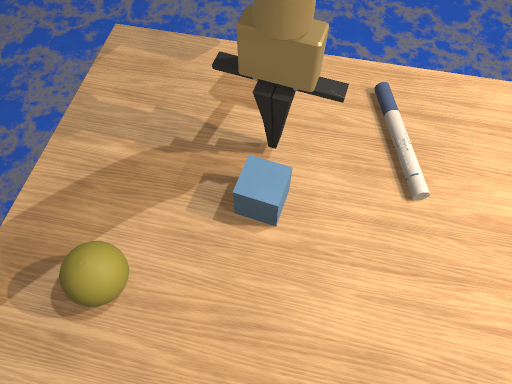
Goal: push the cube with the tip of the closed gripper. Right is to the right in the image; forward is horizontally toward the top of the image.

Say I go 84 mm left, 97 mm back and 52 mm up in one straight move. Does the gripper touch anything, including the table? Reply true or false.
true
